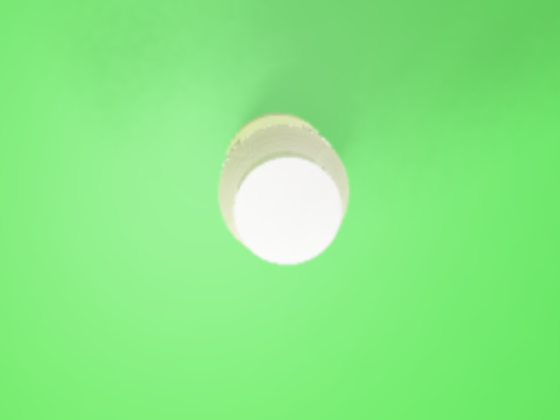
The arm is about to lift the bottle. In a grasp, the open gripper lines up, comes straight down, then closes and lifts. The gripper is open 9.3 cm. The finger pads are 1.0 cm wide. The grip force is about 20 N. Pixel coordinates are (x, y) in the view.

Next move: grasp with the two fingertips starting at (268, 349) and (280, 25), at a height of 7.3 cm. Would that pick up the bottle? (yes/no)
yes
